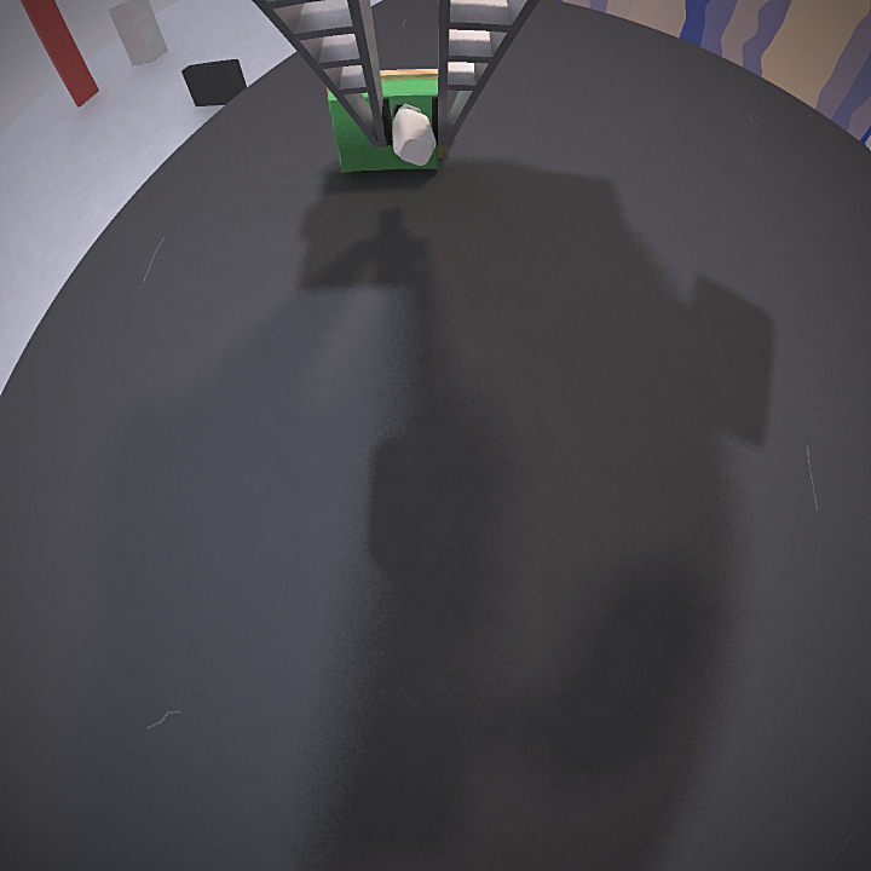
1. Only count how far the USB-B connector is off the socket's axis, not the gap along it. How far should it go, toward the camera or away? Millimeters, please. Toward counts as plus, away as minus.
-6.8 mm
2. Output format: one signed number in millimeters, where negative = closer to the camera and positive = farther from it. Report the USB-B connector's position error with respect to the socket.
-6.8
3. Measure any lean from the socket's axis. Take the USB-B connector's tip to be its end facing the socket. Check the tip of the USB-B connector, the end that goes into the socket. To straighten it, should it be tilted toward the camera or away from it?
Toward the camera
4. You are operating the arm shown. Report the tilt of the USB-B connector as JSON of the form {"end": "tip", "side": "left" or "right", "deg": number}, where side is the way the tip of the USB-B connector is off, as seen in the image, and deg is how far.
{"end": "tip", "side": "left", "deg": 4}
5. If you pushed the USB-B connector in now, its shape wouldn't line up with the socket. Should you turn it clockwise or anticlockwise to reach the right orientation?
Turn it anticlockwise.
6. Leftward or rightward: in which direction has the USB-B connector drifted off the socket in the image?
Rightward
